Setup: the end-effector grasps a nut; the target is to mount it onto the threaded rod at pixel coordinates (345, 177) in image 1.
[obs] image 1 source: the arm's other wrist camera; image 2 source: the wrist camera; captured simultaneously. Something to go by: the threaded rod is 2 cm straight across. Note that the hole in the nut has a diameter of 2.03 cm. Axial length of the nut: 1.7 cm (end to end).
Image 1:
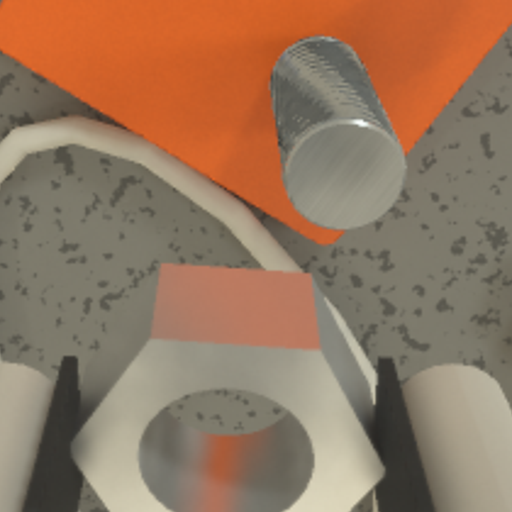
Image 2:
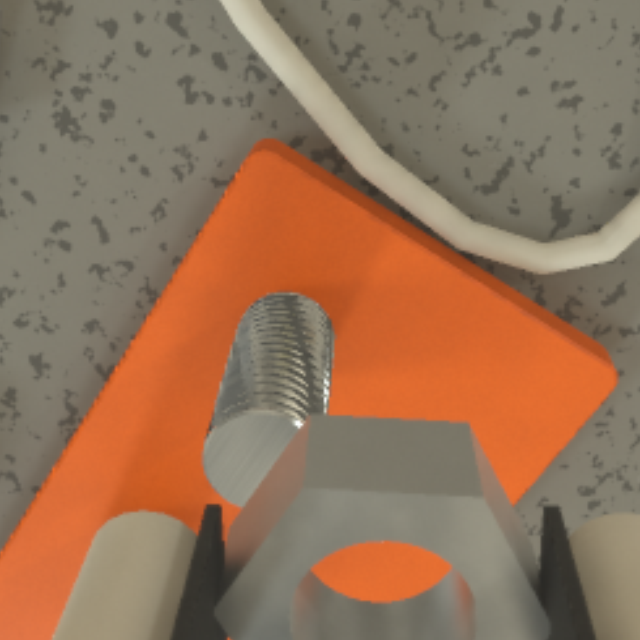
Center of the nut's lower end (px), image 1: (227, 373)
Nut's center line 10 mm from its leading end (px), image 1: (226, 422)
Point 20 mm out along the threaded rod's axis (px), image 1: (361, 233)
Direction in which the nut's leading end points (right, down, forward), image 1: [0.06, -0.43, 0.90]
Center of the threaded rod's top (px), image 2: (261, 463)
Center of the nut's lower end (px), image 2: (380, 533)
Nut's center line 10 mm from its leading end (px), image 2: (381, 582)
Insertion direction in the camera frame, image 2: [0.04, -0.40, 0.91]
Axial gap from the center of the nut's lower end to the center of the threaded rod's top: 37 mm
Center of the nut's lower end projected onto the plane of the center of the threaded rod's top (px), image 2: (379, 395)
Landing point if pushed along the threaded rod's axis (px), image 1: (226, 246)
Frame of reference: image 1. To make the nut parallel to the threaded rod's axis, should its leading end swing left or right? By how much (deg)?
1° left
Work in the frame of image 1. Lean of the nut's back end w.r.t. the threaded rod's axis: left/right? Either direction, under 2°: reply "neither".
neither
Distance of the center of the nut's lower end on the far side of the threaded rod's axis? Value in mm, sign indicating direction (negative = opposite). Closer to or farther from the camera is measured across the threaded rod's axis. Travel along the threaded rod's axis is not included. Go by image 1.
9
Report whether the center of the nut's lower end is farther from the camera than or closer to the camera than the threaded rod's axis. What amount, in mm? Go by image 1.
9 mm farther
